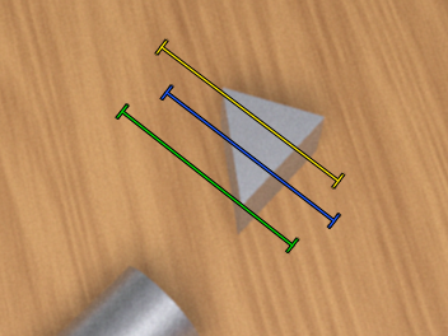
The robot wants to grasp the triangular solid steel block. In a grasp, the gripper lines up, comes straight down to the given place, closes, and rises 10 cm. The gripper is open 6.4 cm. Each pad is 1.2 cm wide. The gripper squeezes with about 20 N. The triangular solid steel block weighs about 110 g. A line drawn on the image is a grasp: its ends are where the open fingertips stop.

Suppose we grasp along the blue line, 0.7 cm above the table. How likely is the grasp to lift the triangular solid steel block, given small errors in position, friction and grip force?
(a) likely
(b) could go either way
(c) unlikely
a
